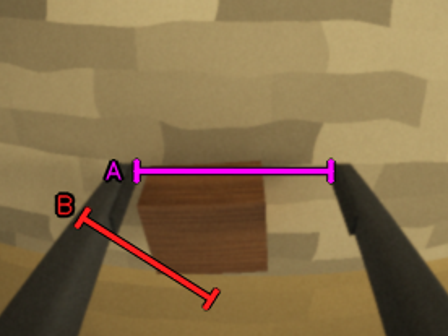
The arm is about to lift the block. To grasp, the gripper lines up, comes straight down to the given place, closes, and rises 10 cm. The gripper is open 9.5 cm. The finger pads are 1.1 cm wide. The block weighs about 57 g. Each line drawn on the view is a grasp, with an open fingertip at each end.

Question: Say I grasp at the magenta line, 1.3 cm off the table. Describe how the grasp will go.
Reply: It slips out as the fingers close.
